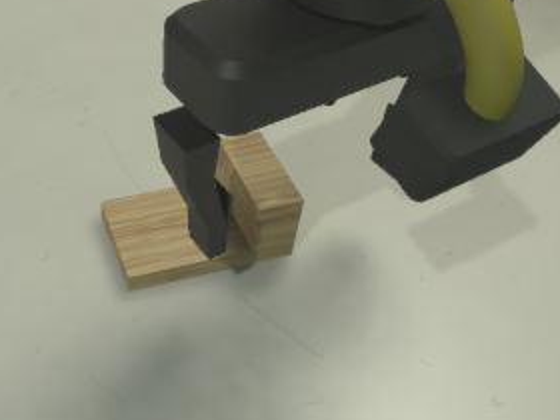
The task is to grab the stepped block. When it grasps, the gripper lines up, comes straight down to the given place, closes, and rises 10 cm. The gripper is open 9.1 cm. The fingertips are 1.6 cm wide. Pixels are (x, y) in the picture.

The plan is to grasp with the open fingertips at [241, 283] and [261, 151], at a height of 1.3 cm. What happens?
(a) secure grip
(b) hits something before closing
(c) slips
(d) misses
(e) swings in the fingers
a
